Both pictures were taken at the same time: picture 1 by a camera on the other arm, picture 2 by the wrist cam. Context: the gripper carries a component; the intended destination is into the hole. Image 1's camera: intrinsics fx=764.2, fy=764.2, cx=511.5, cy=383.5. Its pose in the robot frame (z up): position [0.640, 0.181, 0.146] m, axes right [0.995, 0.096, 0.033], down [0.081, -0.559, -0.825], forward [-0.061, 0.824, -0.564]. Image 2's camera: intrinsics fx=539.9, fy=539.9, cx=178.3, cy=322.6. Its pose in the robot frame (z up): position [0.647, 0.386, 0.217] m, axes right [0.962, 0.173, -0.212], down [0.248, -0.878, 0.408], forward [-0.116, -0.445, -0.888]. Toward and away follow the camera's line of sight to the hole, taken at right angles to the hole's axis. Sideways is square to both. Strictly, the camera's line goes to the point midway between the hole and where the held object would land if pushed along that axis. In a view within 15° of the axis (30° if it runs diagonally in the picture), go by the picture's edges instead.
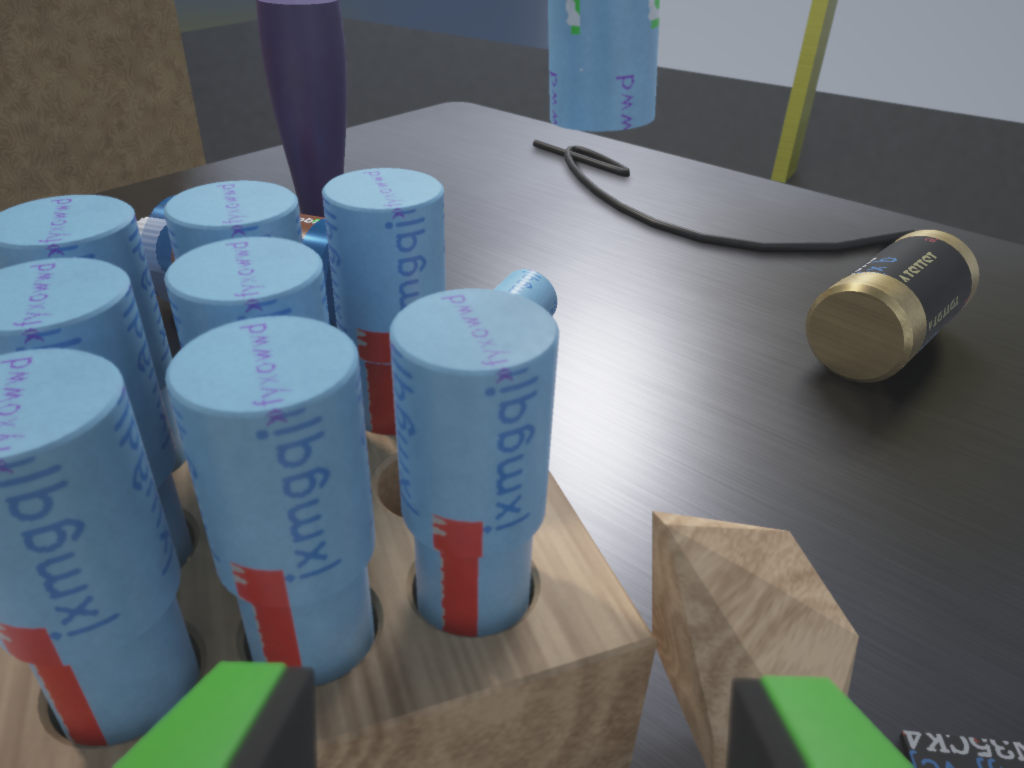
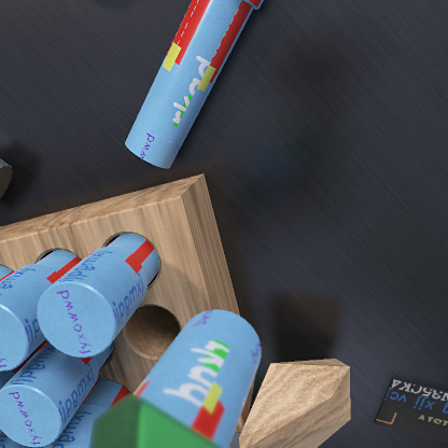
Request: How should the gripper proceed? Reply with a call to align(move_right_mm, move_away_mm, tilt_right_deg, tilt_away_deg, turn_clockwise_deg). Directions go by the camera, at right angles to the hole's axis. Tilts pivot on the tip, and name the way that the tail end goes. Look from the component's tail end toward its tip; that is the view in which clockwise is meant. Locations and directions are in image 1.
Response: align(-30.2, -31.8, 5, -2, 0)
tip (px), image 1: (602, 118)
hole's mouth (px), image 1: (430, 480)
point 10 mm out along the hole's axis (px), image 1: (428, 440)
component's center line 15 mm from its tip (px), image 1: (603, 29)
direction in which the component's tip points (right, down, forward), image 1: [0.05, 0.85, 0.53]
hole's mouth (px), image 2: (152, 332)
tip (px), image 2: (219, 348)
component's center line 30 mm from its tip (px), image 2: (183, 415)
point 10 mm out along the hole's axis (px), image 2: (144, 344)
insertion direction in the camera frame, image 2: [0.21, -0.41, 0.89]
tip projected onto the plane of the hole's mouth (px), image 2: (246, 264)
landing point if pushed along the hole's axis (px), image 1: (575, 393)
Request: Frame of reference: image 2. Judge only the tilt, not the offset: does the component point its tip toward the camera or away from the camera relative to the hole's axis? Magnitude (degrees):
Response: away, 1 degree
